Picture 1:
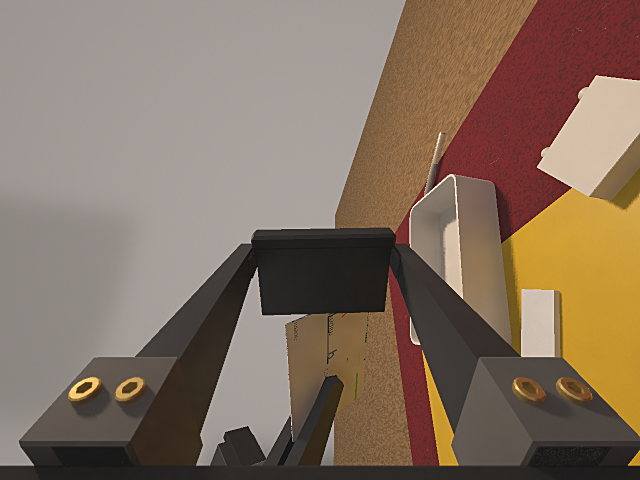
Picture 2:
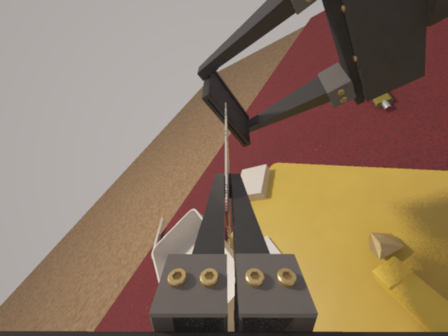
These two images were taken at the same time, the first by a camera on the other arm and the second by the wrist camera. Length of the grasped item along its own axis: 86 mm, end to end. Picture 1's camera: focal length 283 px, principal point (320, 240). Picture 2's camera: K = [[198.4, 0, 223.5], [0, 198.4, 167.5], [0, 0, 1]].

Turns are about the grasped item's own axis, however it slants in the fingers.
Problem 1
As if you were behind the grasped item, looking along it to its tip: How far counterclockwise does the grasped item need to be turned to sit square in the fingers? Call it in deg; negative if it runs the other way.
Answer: -3
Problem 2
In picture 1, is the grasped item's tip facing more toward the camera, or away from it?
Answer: Toward
